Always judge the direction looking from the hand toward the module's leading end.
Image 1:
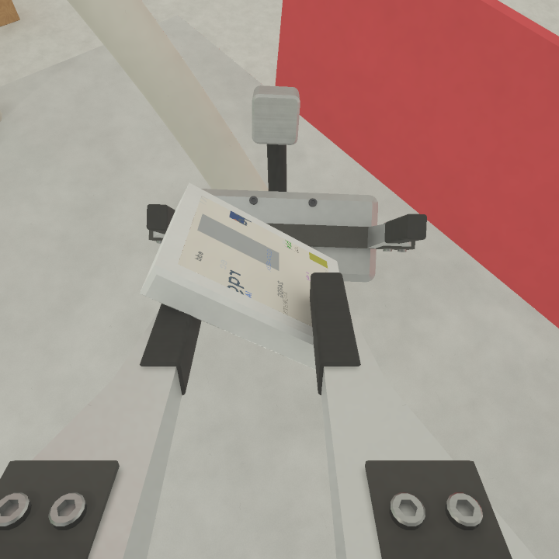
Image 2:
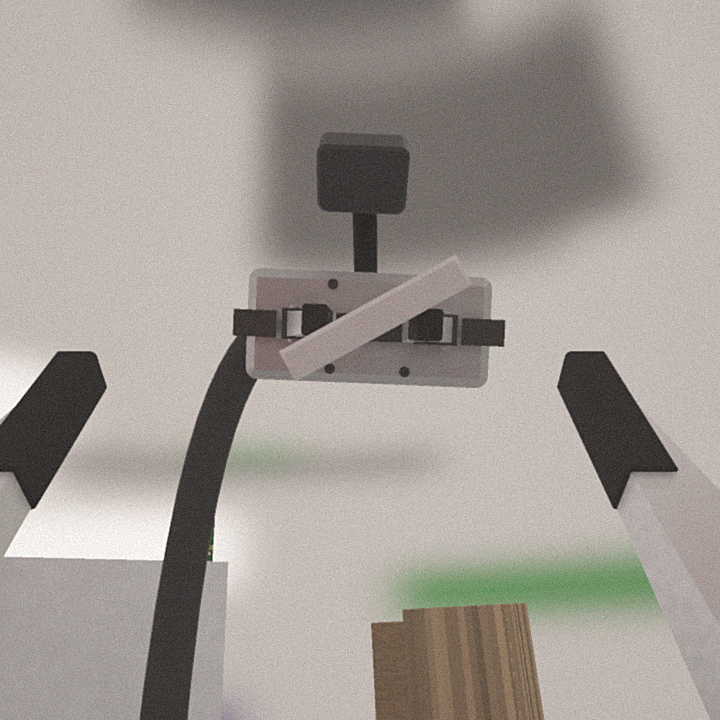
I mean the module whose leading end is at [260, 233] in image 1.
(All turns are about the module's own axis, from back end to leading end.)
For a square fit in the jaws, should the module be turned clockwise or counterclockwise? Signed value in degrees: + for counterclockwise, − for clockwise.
+31.1
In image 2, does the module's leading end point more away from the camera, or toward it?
Toward
